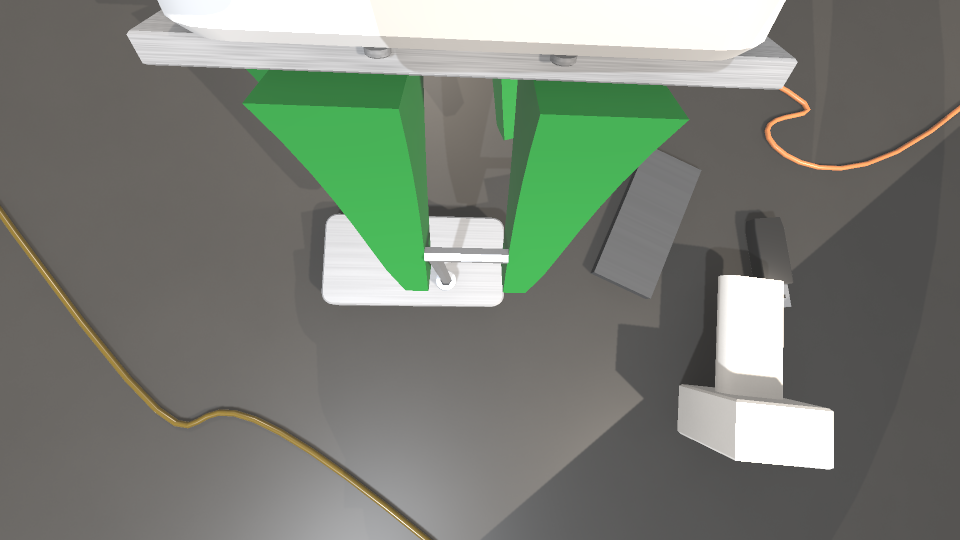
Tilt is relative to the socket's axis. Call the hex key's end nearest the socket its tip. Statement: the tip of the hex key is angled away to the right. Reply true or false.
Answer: true
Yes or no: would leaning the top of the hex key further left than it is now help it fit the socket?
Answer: no
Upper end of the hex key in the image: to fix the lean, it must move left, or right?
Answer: right
